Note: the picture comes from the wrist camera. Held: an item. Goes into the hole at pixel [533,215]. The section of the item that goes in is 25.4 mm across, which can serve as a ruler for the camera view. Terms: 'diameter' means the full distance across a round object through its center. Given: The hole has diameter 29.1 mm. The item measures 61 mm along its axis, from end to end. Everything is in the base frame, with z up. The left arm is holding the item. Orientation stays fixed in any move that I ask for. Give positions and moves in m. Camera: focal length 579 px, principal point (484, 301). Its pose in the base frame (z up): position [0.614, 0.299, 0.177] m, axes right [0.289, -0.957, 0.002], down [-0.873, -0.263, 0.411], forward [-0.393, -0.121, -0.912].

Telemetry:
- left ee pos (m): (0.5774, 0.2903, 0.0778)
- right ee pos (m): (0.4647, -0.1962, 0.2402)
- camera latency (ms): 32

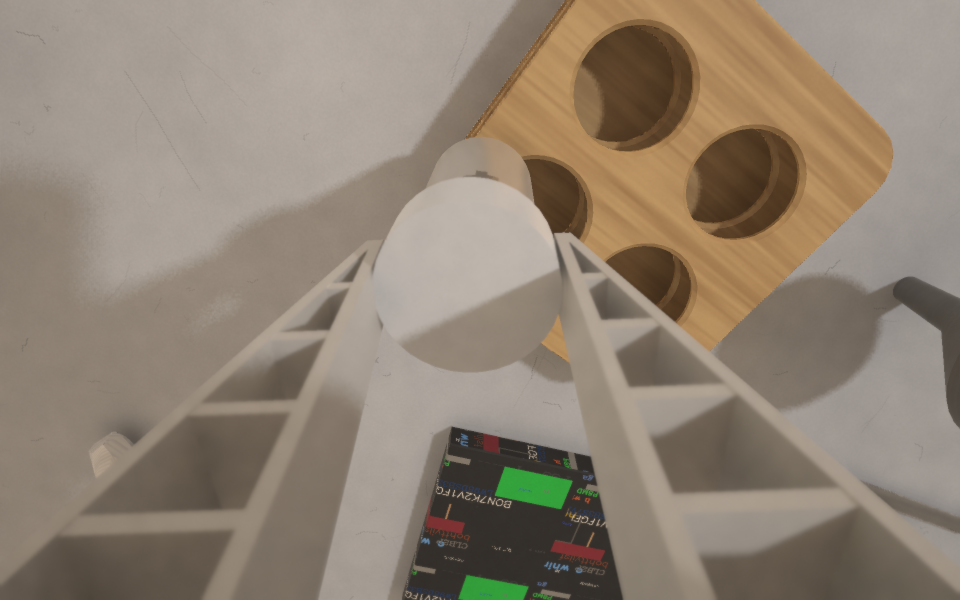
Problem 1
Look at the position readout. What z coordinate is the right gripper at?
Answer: 0.2402
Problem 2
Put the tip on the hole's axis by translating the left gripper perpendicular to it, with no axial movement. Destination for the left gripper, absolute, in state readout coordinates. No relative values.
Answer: (0.5737, 0.2749, 0.0778)
